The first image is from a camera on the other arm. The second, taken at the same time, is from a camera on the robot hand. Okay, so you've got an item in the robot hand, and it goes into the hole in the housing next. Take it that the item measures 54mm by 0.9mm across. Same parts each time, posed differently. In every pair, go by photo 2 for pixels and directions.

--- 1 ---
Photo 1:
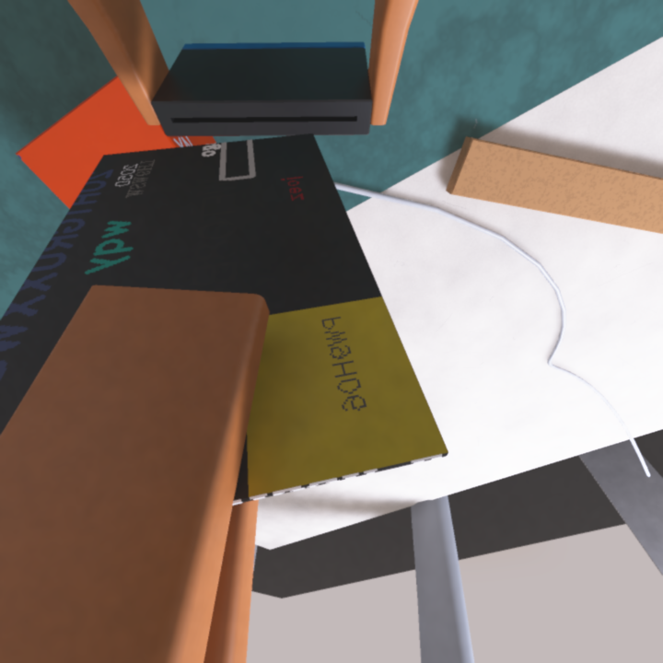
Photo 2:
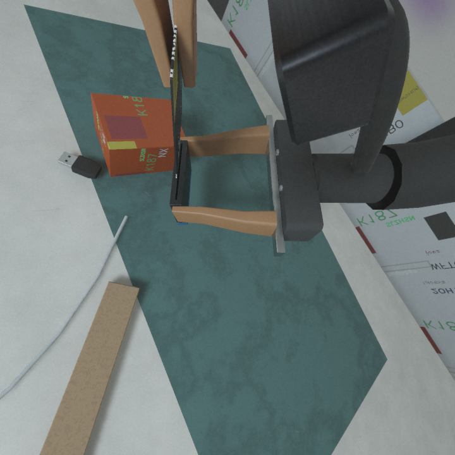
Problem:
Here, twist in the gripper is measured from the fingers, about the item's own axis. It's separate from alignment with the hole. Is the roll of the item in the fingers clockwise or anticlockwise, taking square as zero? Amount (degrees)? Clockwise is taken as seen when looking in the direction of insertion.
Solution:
1.6° clockwise

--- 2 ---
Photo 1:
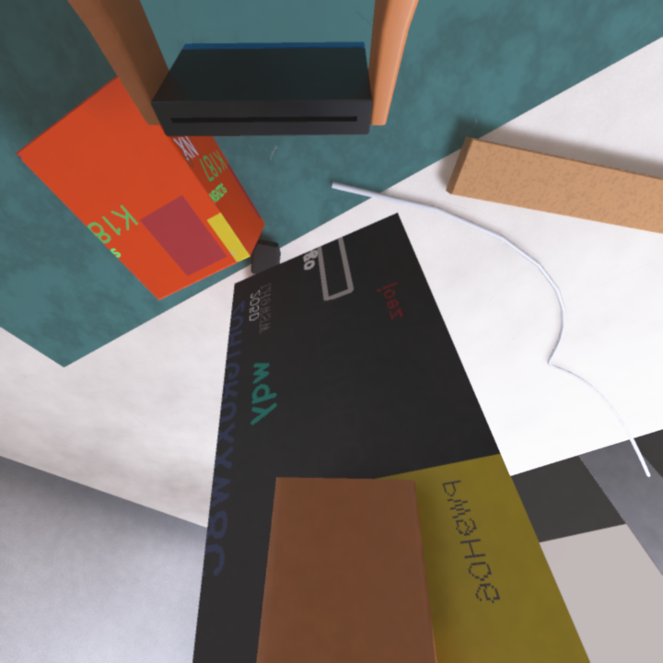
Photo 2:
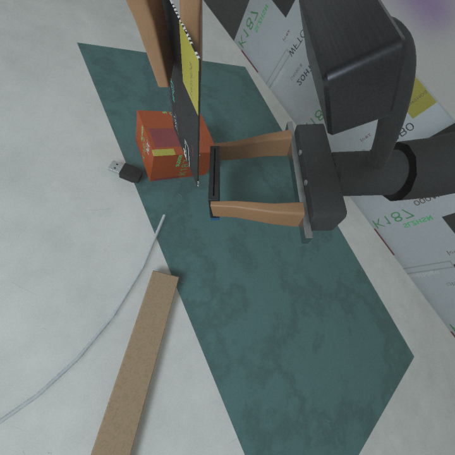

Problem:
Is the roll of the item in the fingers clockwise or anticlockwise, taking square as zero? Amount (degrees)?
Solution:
22.2° anticlockwise

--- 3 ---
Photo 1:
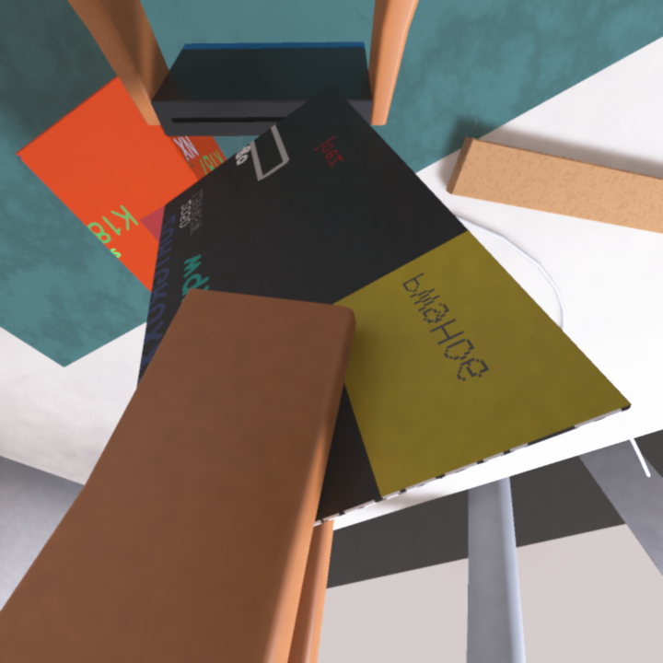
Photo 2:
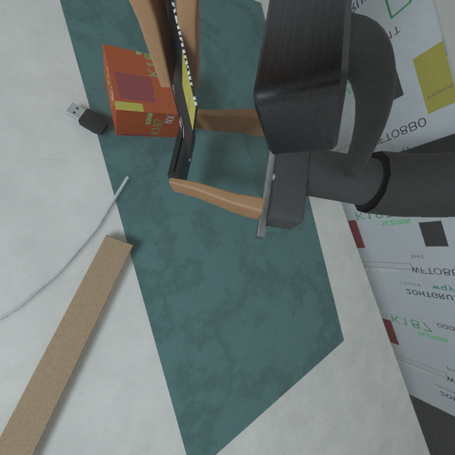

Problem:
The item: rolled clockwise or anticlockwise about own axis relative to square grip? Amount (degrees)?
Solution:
13.2° anticlockwise

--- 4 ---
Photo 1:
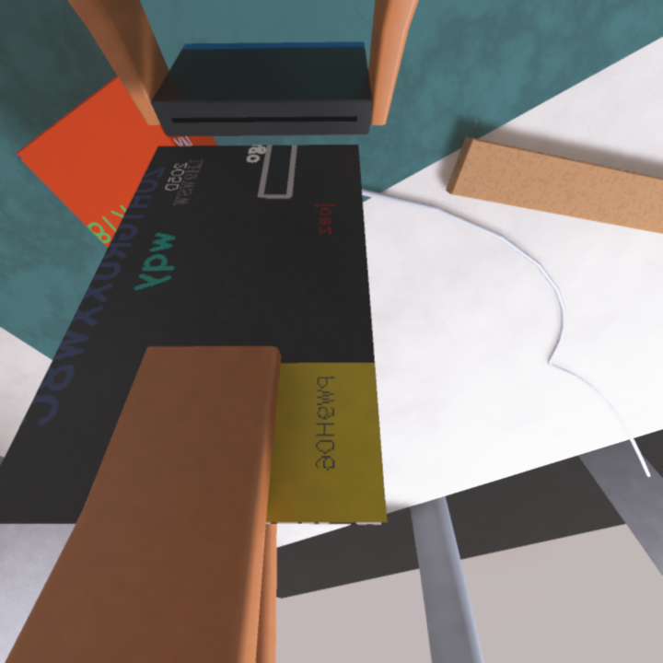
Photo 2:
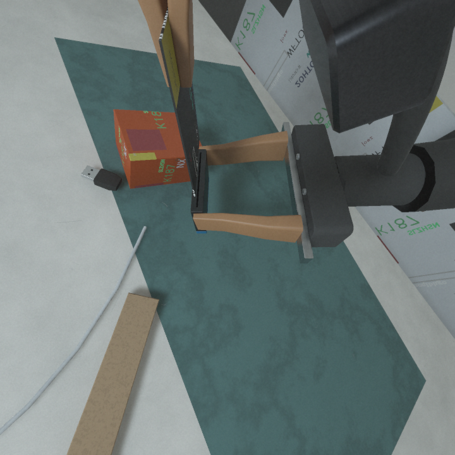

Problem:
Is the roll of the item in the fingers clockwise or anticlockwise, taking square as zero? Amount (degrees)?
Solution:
0.0°
